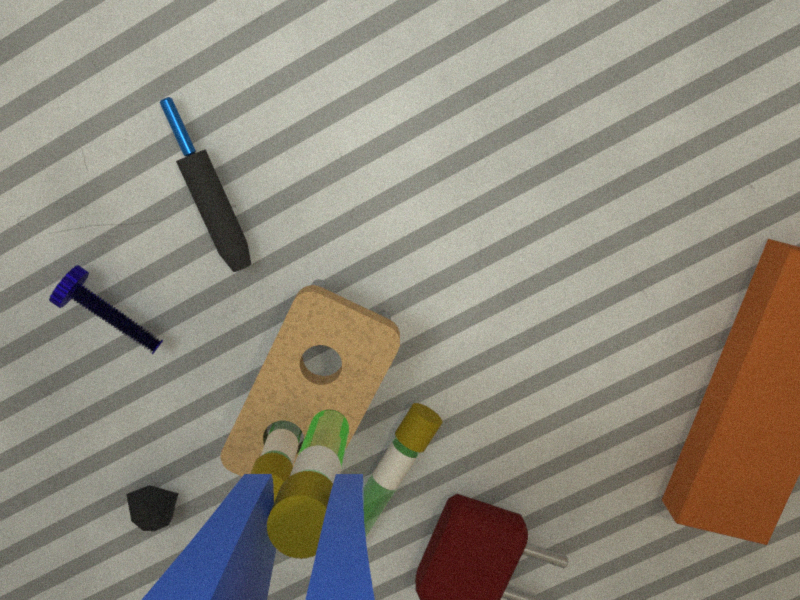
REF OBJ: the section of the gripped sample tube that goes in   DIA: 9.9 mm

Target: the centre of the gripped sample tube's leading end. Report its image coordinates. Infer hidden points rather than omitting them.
(329, 427)
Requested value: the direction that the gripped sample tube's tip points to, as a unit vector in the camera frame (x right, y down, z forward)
[0.00, -0.14, 0.99]
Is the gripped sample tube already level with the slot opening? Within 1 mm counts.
no
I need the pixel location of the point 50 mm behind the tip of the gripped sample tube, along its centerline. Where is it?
(305, 510)
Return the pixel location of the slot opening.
(320, 365)
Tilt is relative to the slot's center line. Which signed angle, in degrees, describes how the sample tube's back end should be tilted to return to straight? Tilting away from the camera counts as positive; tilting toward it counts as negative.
+8°
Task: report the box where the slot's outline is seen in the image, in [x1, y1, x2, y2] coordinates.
[299, 345, 342, 384]
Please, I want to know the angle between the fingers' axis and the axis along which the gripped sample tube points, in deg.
8 deg
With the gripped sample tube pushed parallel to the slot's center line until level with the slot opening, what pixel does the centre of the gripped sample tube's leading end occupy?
(342, 366)
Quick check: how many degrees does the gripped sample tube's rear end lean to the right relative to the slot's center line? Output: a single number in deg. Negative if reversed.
-2
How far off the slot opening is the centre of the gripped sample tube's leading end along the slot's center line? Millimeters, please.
42.3 mm
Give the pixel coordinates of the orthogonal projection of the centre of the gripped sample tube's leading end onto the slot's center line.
(304, 426)
